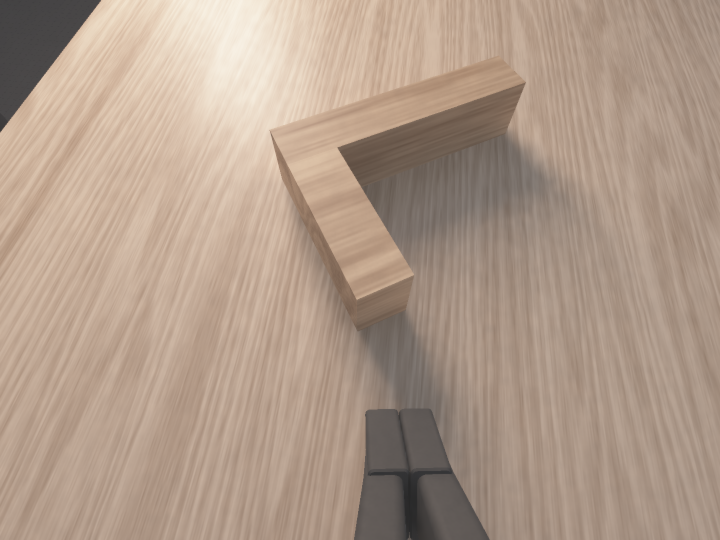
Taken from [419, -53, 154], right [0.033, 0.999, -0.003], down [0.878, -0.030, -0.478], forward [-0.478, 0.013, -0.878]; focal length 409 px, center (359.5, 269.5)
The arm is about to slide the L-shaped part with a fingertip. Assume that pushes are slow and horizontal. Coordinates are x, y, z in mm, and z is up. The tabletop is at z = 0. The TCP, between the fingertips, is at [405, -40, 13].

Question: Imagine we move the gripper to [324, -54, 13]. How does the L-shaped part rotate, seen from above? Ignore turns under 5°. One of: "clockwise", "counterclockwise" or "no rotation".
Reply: clockwise
